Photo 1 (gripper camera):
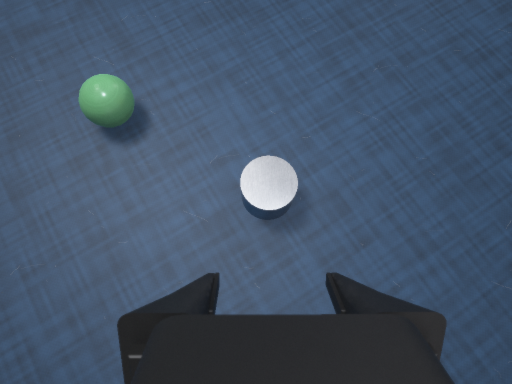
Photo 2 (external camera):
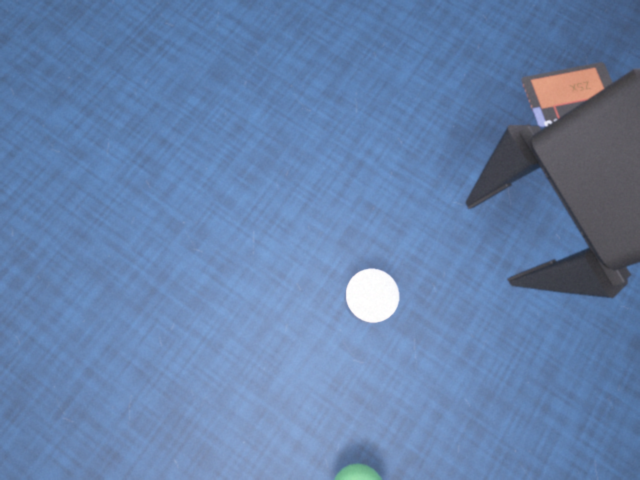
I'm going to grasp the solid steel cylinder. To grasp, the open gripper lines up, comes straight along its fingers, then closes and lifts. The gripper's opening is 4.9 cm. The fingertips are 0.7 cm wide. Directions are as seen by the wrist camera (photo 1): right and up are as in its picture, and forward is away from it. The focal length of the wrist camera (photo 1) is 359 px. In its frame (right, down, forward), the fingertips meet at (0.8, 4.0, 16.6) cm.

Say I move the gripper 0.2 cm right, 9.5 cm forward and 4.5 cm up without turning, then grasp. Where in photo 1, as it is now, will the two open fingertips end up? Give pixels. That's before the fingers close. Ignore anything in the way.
(235, 184) and (302, 184)

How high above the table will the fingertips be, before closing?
1.9 cm

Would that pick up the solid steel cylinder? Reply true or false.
true

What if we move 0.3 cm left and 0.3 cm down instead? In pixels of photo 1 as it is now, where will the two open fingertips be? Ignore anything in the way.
(212, 285) and (318, 285)

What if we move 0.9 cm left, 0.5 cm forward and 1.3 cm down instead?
(201, 303) and (304, 302)
